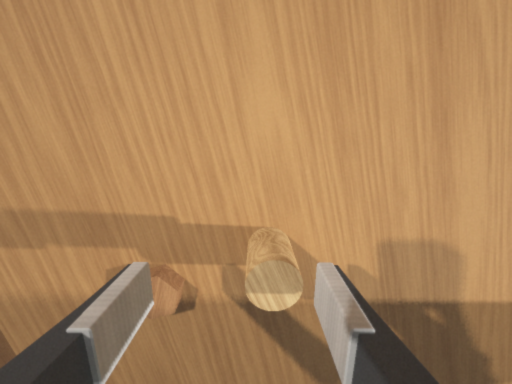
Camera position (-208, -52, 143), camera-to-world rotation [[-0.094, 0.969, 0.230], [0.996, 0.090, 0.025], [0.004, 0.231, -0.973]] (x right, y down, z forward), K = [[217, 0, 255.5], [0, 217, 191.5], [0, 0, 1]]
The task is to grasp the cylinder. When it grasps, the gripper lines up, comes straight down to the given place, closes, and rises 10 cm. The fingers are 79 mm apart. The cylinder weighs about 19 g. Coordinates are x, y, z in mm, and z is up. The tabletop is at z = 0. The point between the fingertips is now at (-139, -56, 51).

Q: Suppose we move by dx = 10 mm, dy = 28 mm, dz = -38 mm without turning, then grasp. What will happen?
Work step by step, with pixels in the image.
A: Open fingertips: (221, 264) and (339, 264)
Their height above the table: 13 mm
Way in: clear.
The fingers overlap it by 30 mm from their tips.
Width at the pads: 30 mm
Once gripped, the pads press on it head-on.
Weight: about 19 g
Center of mass: (271, 263), 7 mm horizontally from the middle of where it's gripped
The pads can hold that.
Answer: It's held firmly, and lifts cleanly.
